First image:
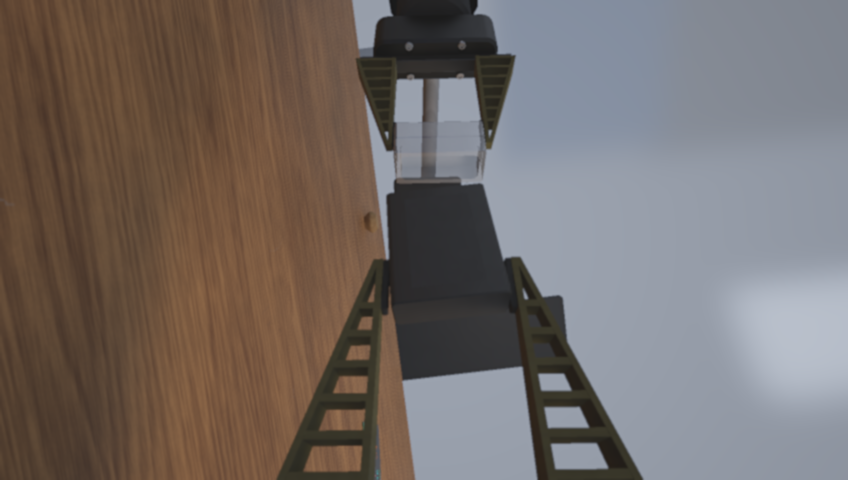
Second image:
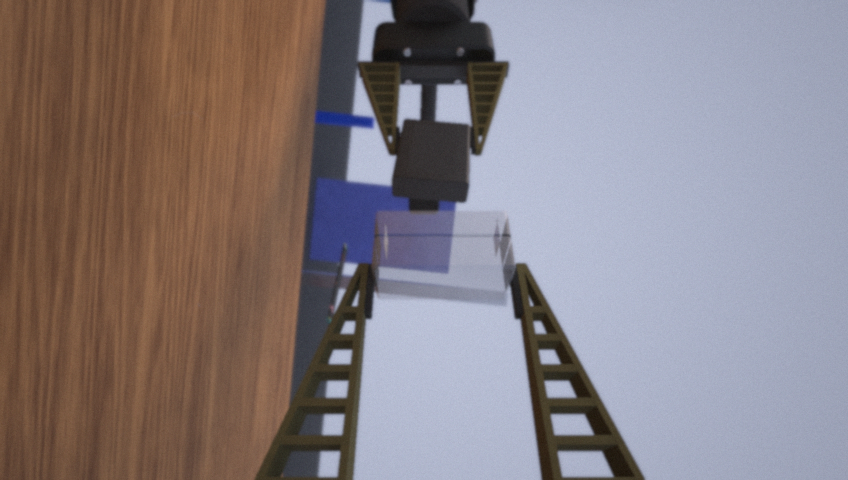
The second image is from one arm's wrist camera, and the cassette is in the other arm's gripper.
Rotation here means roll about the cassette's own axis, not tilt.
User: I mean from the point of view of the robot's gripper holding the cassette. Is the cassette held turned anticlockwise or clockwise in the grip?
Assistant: anticlockwise
